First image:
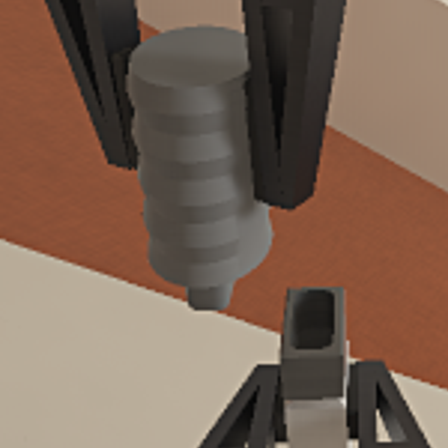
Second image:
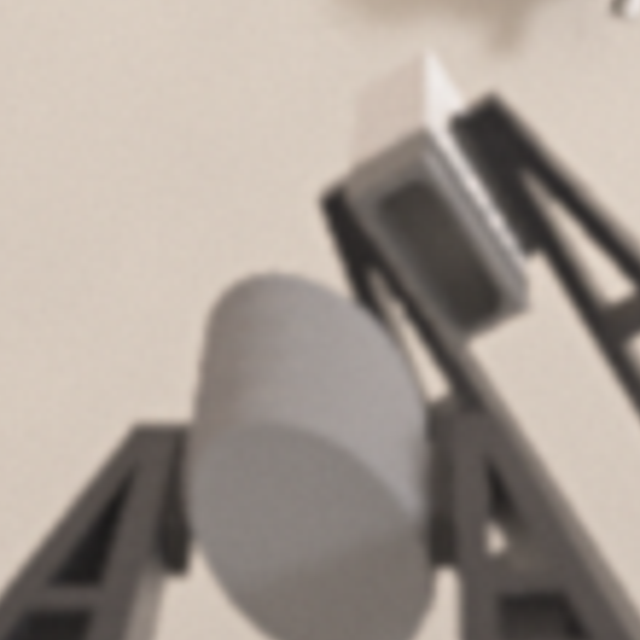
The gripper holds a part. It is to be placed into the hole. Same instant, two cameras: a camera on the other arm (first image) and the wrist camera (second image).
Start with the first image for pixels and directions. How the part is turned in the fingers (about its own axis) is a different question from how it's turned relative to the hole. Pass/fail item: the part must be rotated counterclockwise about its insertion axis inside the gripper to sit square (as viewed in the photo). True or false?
False
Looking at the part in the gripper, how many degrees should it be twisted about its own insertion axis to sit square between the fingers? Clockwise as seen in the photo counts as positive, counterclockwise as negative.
28°
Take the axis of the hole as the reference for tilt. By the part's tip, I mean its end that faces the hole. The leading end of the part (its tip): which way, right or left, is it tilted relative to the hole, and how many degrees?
Left, 3°
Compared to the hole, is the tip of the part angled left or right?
Left.
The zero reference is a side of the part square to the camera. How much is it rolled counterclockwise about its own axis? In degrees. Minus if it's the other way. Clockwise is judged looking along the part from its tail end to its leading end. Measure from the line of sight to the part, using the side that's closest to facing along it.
-11
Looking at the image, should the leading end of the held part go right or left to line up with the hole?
Right
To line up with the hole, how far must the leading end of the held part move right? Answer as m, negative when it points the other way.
0.0130
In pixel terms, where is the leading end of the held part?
[215, 282]
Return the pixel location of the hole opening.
[313, 318]
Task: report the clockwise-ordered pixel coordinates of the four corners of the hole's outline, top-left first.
[294, 290], [335, 289], [333, 348], [288, 350]
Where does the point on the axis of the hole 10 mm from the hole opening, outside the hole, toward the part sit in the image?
[308, 258]
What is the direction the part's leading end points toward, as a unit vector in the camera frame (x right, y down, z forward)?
[-0.06, 0.83, 0.56]
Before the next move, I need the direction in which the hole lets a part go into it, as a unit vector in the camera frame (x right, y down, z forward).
[-0.01, 0.83, 0.56]
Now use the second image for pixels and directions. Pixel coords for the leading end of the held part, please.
[316, 361]
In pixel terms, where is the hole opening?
[440, 256]
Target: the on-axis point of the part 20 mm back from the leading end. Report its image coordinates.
[314, 469]
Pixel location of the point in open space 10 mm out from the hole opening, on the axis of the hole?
[440, 303]
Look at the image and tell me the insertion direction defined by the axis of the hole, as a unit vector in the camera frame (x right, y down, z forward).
[-0.07, -0.43, 0.90]
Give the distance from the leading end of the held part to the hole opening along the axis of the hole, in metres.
0.0067
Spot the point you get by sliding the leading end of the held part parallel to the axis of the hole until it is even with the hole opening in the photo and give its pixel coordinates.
[320, 328]
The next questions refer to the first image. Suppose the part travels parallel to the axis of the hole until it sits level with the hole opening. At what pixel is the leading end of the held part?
[220, 323]
